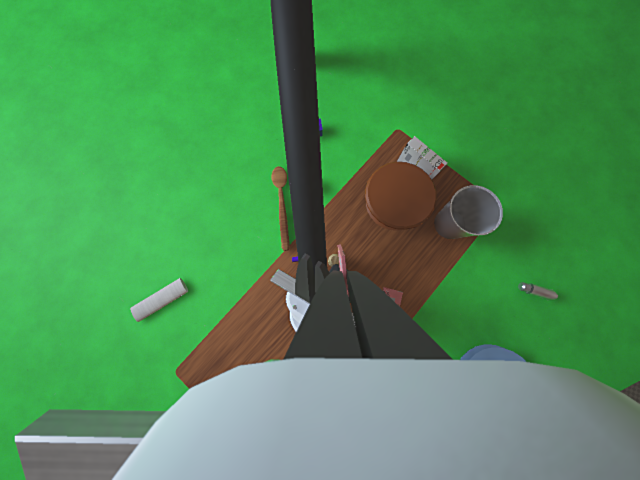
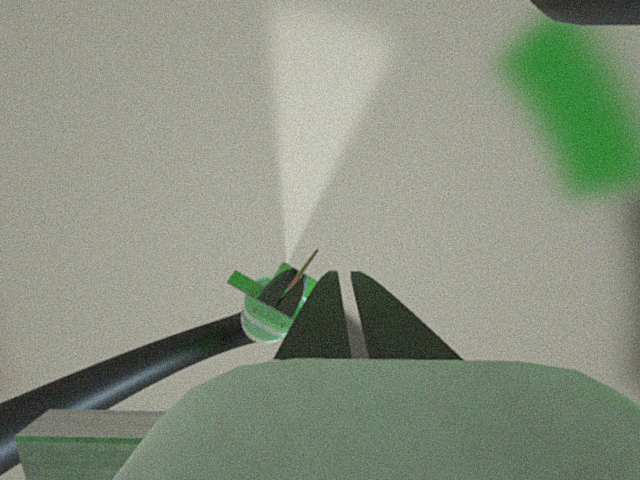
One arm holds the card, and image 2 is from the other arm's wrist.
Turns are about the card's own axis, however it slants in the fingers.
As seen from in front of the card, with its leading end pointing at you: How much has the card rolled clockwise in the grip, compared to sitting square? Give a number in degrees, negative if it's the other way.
6
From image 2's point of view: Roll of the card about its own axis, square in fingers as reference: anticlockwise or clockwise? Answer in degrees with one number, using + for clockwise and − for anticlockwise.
6
